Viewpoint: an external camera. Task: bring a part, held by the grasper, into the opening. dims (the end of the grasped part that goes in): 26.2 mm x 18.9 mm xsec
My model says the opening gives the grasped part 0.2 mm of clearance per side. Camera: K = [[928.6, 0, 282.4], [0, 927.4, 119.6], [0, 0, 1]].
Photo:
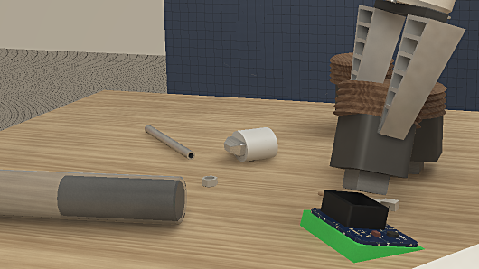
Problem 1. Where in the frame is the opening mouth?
(356, 199)
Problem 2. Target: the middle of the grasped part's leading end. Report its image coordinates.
(363, 191)
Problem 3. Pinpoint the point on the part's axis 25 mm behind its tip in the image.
(371, 150)
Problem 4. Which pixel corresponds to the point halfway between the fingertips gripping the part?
(373, 126)
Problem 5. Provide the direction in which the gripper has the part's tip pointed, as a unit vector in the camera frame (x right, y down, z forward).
[-0.18, 0.98, -0.07]
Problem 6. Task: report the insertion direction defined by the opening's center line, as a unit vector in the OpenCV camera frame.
[-0.19, 0.97, 0.14]
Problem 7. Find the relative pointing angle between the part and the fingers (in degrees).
12.2
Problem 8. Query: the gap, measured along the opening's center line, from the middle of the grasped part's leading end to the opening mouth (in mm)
3.1
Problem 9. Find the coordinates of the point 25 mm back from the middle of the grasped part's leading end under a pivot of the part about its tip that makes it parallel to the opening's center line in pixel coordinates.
(372, 150)
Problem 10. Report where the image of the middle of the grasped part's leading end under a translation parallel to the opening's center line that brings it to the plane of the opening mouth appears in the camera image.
(362, 196)
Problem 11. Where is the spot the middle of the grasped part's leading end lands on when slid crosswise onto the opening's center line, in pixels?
(357, 193)
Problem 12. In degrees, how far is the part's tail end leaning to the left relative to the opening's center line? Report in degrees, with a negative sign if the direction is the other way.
1.6
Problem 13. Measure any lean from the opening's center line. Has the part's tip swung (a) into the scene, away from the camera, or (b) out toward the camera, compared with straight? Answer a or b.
b
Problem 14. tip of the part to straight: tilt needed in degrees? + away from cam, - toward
+12.1°
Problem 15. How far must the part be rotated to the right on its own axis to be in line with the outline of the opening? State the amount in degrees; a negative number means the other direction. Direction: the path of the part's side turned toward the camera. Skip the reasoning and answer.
12.7
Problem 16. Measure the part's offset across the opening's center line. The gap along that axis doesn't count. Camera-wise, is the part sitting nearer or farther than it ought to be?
farther
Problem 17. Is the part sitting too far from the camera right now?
Yes
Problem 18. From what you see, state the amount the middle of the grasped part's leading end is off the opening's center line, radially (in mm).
11.2
